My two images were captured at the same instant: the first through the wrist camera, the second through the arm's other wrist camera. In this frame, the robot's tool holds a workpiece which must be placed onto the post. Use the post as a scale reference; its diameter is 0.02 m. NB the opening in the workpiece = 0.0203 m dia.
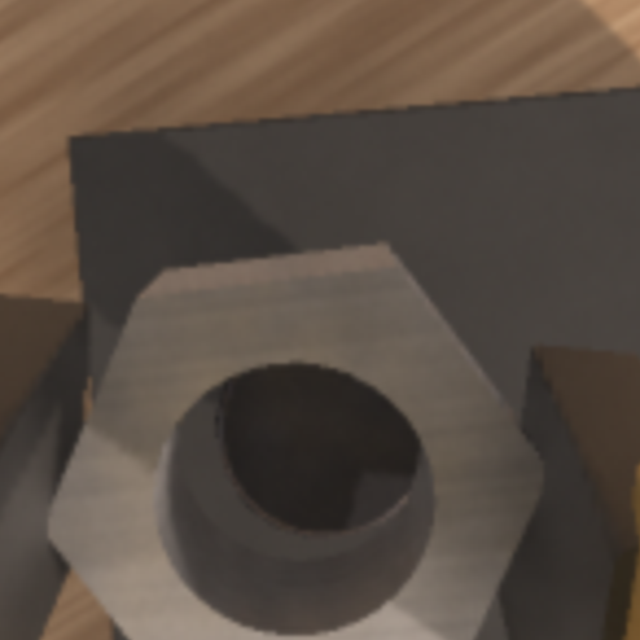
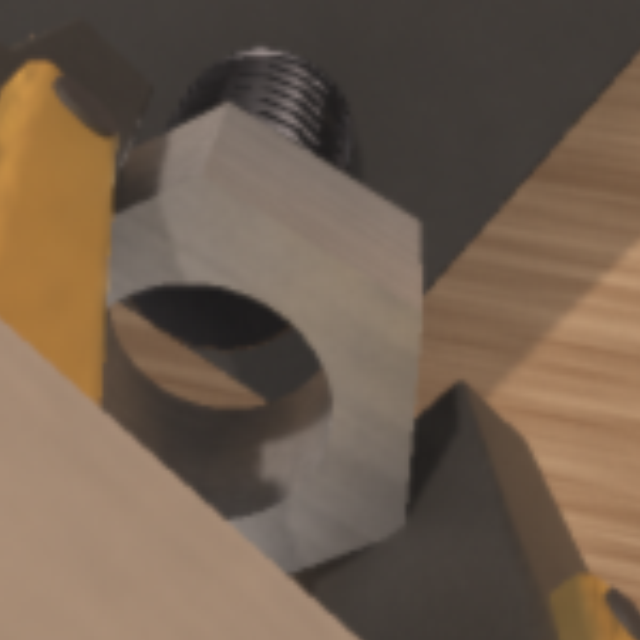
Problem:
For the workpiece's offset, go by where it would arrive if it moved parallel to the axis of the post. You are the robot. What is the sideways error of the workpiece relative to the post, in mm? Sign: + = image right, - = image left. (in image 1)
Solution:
-2.3 mm
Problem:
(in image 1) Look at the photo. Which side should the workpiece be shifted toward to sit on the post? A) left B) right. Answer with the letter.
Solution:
B
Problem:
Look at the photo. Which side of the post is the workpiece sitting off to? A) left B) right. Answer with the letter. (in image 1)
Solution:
A
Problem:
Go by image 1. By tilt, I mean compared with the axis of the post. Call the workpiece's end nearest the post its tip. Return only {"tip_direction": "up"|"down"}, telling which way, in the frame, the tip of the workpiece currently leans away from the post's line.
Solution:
{"tip_direction": "up"}
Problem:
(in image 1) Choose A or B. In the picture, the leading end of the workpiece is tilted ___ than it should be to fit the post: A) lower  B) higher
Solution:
B
